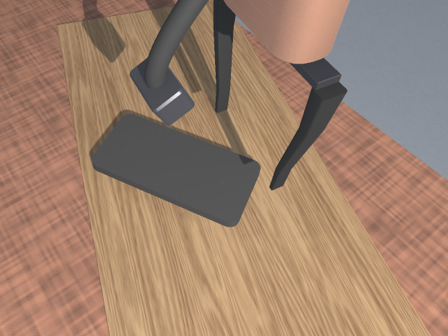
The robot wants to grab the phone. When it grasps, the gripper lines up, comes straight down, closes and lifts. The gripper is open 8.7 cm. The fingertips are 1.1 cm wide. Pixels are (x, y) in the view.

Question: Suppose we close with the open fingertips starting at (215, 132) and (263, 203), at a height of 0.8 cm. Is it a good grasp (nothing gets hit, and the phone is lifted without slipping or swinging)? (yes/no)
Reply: no
